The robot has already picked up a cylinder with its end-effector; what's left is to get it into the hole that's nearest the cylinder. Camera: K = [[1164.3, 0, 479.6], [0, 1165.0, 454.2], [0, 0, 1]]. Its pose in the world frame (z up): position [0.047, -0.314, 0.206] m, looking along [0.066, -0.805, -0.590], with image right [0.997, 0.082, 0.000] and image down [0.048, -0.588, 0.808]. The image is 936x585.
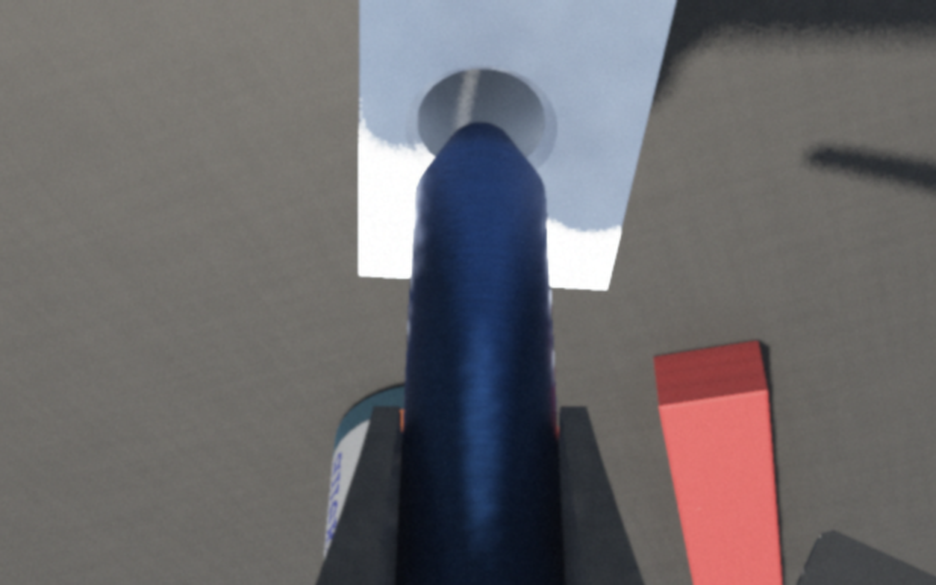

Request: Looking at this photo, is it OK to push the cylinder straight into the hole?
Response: Yes. It's lined up and straight, so slide it straight in.

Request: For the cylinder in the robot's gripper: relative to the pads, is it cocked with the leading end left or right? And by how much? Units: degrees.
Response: 0°

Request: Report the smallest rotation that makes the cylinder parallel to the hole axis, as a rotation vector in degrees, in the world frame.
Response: [0, 0, 0]

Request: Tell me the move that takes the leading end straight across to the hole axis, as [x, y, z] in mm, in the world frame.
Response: [0.2, 0.1, 0.0]

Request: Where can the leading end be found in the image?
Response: [480, 147]

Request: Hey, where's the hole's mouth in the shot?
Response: [481, 131]

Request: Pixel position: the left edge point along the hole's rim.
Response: [416, 131]

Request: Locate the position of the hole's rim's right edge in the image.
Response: [545, 131]

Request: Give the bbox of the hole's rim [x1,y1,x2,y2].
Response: [416, 76, 545, 181]

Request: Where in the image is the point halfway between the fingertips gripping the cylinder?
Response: [480, 448]

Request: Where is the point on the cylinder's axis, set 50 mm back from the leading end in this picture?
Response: [480, 374]

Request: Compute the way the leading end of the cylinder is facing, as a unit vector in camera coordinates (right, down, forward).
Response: [0.00, -0.81, 0.59]

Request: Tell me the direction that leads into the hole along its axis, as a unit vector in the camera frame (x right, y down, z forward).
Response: [0.00, -0.81, 0.59]

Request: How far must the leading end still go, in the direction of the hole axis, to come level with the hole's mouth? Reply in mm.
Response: 4.3 mm

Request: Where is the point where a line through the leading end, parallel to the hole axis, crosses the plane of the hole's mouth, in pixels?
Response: [480, 131]

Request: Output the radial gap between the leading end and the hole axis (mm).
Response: 0.2 mm
